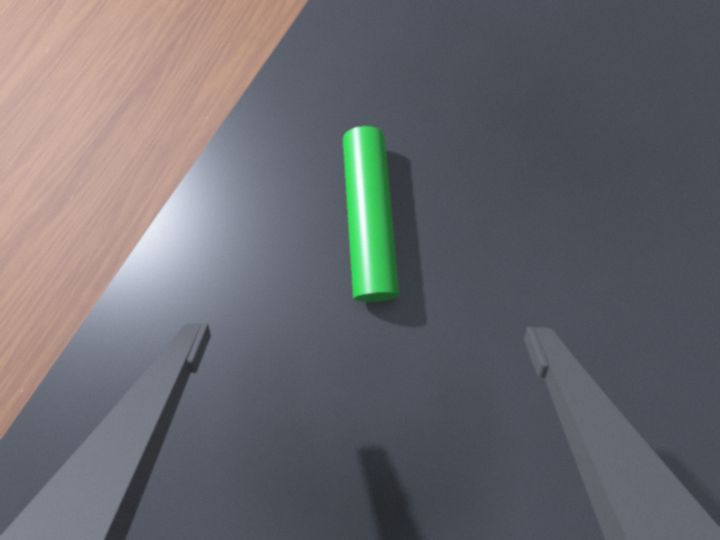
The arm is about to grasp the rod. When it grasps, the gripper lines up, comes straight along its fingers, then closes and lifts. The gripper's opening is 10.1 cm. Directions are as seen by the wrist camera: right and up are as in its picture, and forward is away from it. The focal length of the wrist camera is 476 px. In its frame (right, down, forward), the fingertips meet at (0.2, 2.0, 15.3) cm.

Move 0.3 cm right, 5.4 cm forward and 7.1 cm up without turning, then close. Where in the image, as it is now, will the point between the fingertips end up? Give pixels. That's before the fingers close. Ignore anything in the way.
(370, 150)

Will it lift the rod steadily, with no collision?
No.

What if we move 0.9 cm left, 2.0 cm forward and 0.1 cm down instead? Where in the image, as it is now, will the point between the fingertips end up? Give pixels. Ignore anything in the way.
(339, 327)

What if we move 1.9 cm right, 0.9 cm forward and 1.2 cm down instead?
(421, 362)
